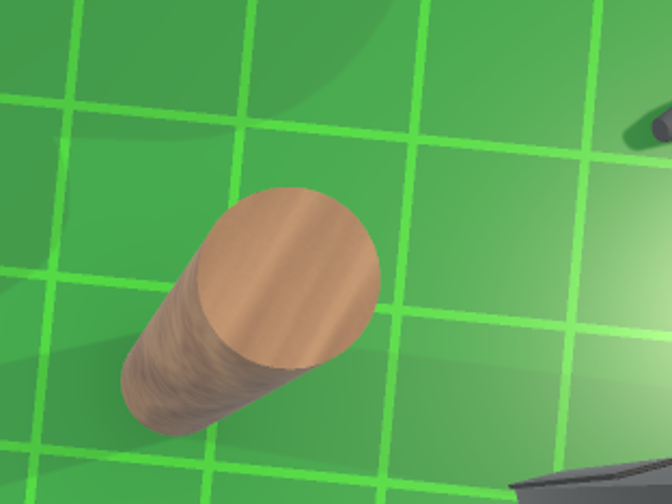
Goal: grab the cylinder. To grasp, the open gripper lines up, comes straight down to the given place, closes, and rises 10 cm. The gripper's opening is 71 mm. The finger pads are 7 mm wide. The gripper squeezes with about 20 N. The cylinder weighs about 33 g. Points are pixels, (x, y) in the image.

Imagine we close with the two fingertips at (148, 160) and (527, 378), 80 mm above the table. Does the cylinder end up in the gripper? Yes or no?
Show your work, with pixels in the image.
Way in: clear.
The fingers overlap it by 27 mm from their tips.
They only catch its edge, so the first finger pushes it aside.
Answer: No
